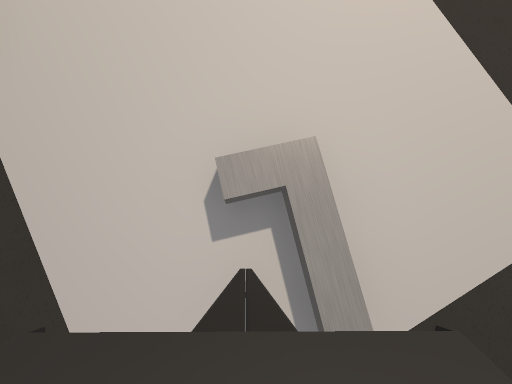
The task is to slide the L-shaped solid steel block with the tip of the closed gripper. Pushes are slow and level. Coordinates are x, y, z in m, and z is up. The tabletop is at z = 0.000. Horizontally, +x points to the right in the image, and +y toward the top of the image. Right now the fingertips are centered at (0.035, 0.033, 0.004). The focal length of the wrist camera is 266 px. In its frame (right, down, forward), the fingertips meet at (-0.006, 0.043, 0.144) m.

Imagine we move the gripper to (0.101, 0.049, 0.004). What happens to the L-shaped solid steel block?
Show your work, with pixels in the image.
The push goes from (245, 272) to (362, 241).
In the image, it goes mostly right.
The center of mass is at (302, 224).
The push's line passes below the center of mass.
Pushing right, below the center of mass, turns it counterclockwise.
Answer: It slides, and turns counterclockwise by about 35° (seen from above).
